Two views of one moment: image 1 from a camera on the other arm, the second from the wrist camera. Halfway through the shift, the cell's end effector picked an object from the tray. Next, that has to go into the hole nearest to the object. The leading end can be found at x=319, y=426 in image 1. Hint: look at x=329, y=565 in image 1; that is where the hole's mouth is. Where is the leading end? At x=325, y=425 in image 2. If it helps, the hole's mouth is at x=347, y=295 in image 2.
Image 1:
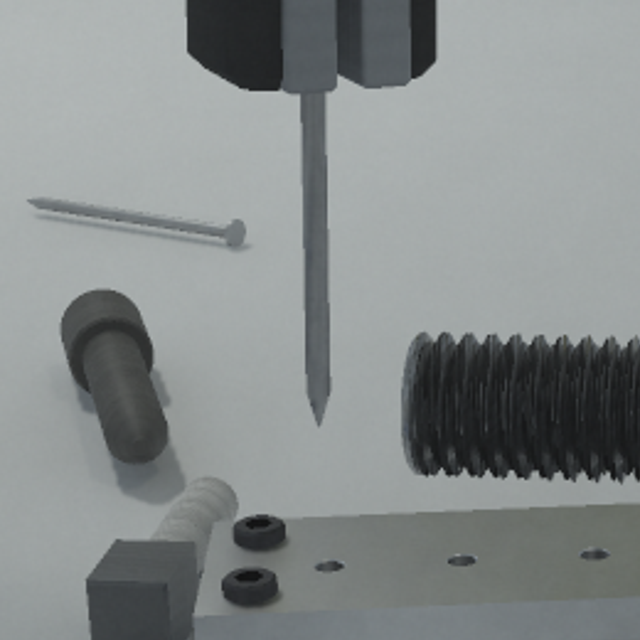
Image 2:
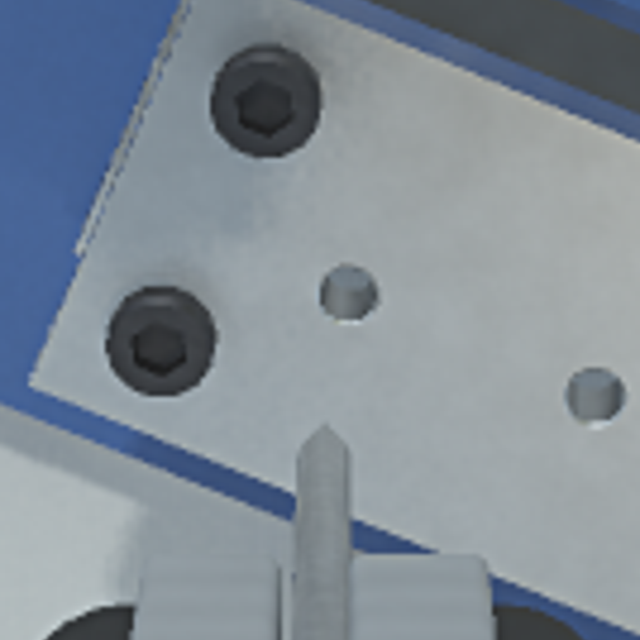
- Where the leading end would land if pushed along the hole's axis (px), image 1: x=327, y=567
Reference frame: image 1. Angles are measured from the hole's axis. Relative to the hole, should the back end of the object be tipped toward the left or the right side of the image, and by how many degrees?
Toward the left side, 2 degrees
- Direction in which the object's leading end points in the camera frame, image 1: [0.00, 0.96, 0.28]
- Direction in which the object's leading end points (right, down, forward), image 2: [0.00, -0.25, 0.97]
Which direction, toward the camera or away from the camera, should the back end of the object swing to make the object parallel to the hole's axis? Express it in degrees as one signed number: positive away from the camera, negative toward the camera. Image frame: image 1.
-1
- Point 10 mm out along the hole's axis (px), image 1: x=324, y=478
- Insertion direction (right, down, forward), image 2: [0.04, -0.25, 0.97]
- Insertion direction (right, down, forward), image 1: [0.04, 0.95, 0.30]
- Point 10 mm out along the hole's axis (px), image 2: x=338, y=370
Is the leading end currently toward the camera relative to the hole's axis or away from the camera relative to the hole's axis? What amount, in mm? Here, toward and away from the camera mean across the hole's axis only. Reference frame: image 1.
Toward, 0.4 mm
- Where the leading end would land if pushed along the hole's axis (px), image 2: x=341, y=301
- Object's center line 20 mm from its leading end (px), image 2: x=320, y=614
